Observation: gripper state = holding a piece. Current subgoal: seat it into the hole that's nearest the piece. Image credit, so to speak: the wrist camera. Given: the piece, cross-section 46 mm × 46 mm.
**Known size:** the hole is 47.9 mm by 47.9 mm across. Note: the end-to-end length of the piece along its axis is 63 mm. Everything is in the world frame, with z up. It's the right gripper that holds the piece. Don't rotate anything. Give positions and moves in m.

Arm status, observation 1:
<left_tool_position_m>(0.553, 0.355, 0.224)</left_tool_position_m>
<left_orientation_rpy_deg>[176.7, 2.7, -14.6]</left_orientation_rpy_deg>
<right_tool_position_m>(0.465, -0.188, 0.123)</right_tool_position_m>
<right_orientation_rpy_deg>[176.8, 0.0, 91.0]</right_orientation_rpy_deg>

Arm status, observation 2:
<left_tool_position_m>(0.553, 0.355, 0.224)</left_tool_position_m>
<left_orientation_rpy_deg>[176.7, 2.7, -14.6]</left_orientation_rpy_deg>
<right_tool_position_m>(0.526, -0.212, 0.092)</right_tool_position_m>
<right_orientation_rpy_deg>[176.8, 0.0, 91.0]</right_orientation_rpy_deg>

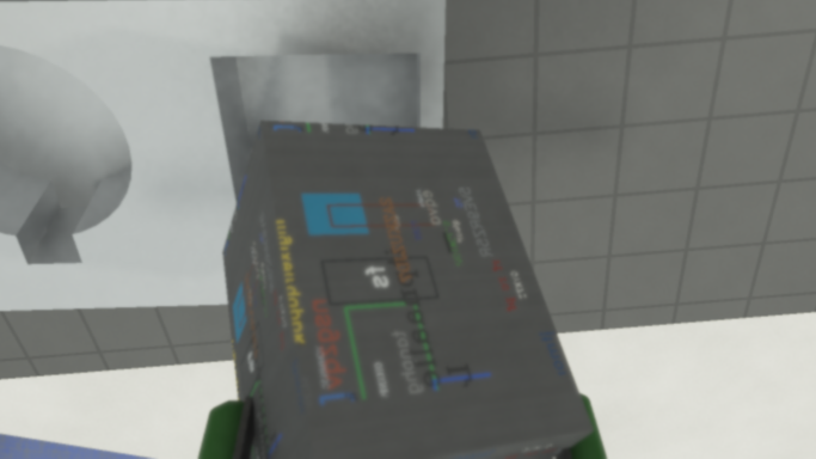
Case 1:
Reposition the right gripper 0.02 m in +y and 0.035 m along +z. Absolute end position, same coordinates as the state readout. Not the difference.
(0.526, -0.192, 0.127)
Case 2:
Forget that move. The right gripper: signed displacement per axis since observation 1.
(0.061, -0.024, -0.031)
